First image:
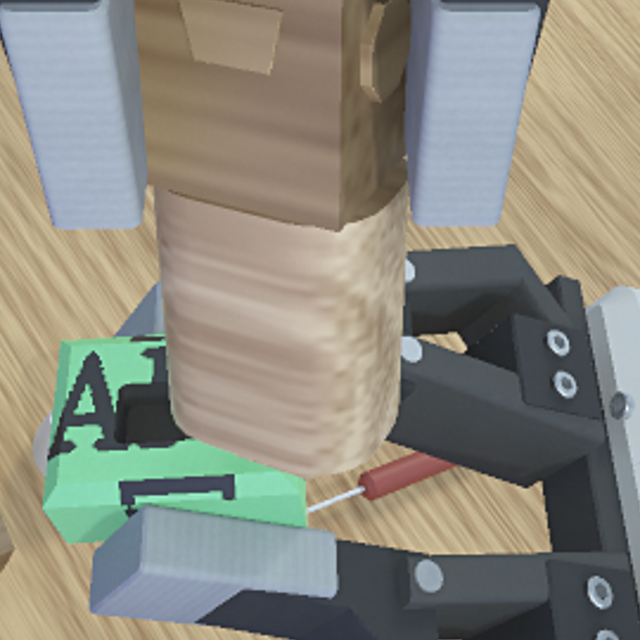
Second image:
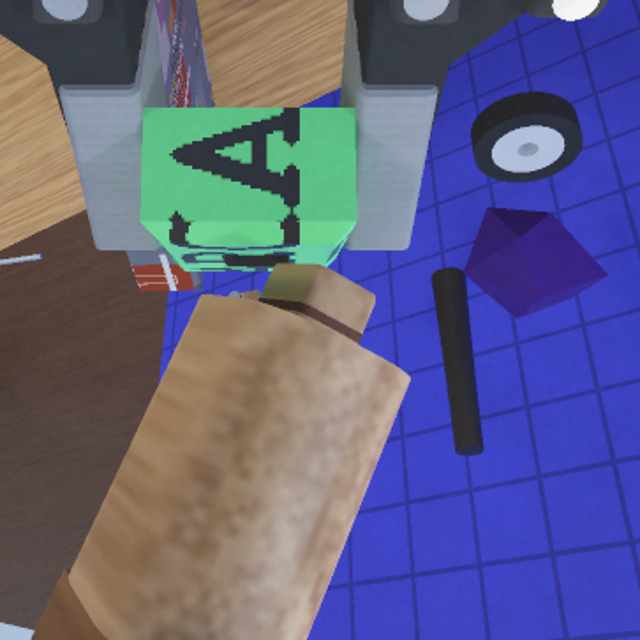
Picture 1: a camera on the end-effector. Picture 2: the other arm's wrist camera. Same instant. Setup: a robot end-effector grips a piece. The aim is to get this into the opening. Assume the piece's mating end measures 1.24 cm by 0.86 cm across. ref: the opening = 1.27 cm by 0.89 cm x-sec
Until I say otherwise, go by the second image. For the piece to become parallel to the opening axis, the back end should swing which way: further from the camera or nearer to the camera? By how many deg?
further, 5°

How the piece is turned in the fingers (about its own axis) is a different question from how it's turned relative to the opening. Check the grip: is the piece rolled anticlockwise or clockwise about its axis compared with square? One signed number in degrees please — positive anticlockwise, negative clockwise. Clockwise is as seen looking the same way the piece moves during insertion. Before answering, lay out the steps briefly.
Across its tip, its midline runs from (296, 263) to (352, 294)
Square in the fingers, that would run from (292, 265) to (357, 293)
So it's rolled about 26° clockwise
Answer: -26

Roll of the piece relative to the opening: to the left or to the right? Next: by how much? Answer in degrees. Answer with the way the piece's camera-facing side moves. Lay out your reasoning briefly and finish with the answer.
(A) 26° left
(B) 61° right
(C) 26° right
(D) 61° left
Across its tip, its midline runs from (296, 263) to (352, 294)
Matched to the opening, that would run from (292, 265) to (357, 293)
So it's rolled about 26° to the right
Answer: C

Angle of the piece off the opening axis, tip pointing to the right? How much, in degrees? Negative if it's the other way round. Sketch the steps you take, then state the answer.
Tip at (324, 279)
30 mm back along its center line: (214, 531)
If it were straight, that would be at (327, 553)
The difference has a component of 112.9 px to the left
At about 9.25 px/mm, that's 112.9 / 9.25 = 12.2 mm
Its back end leans asin(12.2 / 30) = 24° that way, so its tip points to the right
Answer: 24

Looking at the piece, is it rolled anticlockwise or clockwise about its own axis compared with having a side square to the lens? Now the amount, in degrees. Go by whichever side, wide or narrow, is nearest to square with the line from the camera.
clockwise, 26°

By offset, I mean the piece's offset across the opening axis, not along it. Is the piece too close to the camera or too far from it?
Too close

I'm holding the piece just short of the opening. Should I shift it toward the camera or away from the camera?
I should shift it away from the camera.
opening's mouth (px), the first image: (162, 411)
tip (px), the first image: (285, 447)
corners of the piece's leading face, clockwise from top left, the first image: (259, 415), (340, 441), (313, 481), (229, 454)
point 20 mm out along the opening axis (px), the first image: (133, 340)
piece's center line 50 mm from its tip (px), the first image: (279, 92)
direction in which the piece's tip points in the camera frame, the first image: [-0.02, 0.86, 0.51]
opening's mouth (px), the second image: (256, 260)
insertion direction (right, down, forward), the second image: [0.00, -0.98, 0.18]
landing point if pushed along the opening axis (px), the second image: (324, 242)
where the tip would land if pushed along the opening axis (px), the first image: (288, 460)
